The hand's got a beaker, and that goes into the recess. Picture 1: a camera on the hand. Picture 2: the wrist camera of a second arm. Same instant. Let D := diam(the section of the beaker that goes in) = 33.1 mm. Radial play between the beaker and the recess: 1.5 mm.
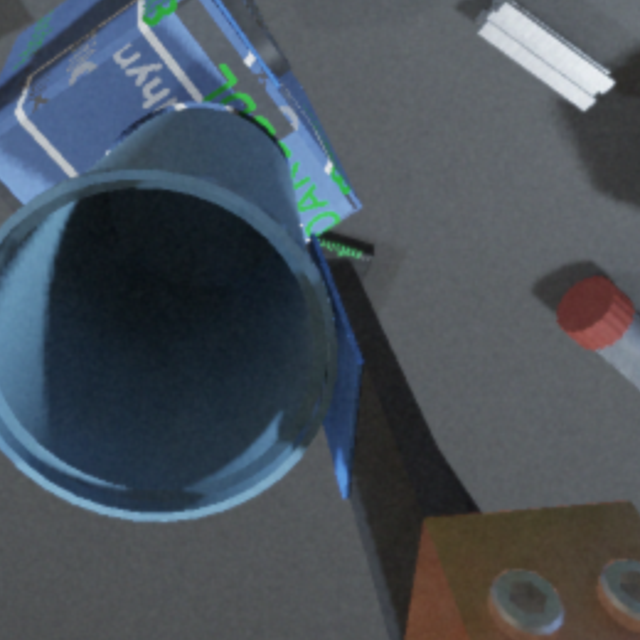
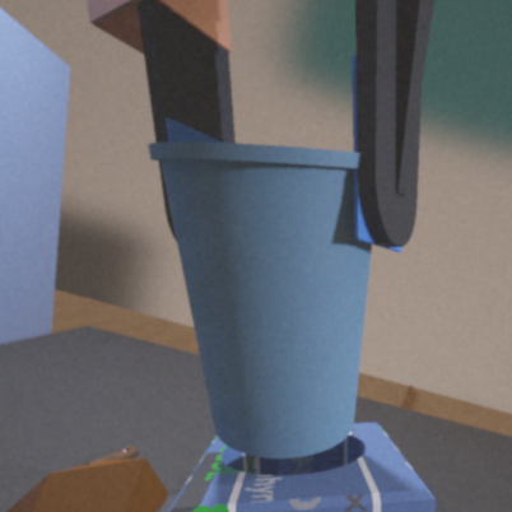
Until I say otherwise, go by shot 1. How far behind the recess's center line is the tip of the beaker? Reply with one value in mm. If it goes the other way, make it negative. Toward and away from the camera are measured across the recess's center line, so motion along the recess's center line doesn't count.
-2.9
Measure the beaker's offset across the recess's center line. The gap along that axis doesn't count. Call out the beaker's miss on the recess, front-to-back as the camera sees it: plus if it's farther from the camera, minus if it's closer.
-2.9 mm
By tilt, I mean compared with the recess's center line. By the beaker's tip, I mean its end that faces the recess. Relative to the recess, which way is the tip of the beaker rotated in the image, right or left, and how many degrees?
Right, 8 degrees
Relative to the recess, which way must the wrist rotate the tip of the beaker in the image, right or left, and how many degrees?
Left, 8 degrees
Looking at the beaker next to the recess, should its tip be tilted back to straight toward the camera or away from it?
Its tip should be tilted back toward the camera.
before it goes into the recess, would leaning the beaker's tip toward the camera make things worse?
no
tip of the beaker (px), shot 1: [199, 200]
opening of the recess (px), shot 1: [195, 192]
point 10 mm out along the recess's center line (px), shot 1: [199, 220]
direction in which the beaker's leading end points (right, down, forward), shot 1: [0.05, -0.22, 0.98]
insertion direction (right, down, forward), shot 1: [-0.11, -0.41, 0.91]
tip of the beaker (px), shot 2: [285, 419]
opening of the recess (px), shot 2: [295, 448]
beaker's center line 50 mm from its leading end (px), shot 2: [275, 183]
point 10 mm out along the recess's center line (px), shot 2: [292, 410]
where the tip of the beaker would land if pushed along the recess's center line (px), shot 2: [287, 451]
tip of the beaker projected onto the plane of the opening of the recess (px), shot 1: [196, 178]
